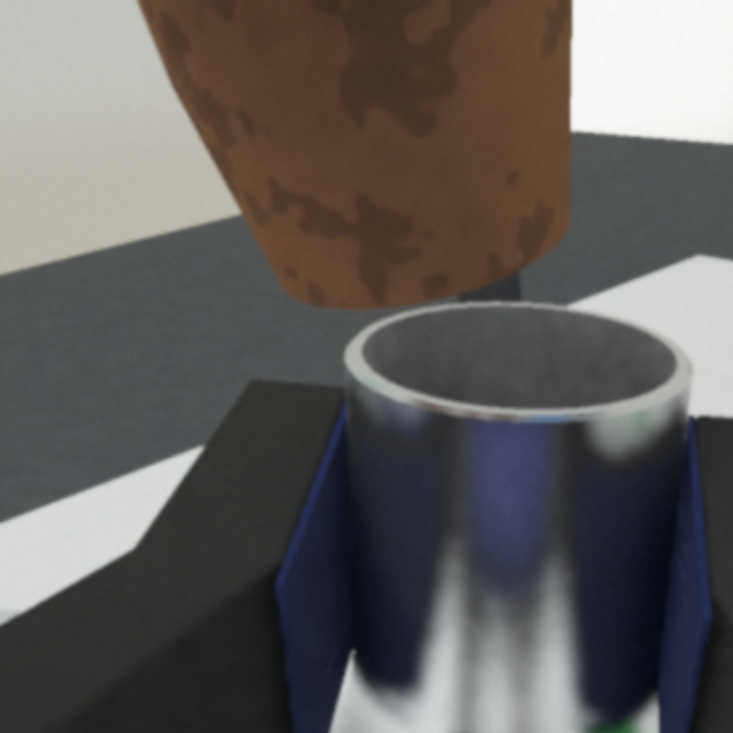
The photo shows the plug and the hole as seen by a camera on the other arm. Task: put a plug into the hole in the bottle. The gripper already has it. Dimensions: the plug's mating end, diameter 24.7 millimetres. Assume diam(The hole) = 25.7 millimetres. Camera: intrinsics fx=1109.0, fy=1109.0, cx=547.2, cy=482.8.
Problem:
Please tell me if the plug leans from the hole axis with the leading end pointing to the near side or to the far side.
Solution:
Far side

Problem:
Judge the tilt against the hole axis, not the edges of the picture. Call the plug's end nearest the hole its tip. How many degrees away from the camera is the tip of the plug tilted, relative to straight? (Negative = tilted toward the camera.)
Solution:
7.6°

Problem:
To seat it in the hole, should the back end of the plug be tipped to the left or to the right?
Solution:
right

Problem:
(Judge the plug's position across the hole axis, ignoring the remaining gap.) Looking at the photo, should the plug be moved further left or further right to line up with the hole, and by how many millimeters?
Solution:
Further right, 7.2 mm

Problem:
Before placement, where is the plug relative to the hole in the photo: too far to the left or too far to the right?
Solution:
It's too far to the left.

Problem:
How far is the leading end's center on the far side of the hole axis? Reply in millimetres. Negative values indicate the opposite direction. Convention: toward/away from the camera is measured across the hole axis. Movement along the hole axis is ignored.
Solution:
-11.7

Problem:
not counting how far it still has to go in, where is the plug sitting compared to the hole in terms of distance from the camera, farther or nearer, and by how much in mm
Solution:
nearer, 11.7 mm

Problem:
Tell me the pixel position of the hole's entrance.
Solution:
(520, 351)

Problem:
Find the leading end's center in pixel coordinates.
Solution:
(424, 243)

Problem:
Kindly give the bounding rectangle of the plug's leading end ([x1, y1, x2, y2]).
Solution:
[280, 188, 569, 309]

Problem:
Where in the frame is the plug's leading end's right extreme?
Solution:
(569, 216)

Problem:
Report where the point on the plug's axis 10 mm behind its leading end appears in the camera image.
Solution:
(387, 92)

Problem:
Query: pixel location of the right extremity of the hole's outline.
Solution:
(675, 356)

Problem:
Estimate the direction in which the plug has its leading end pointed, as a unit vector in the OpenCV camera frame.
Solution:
[0.17, 0.82, 0.55]

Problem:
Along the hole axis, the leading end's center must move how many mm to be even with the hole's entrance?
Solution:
11.4 mm

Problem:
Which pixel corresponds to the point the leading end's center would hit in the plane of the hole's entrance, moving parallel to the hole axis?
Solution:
(424, 401)

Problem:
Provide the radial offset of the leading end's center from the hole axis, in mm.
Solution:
13.7 mm
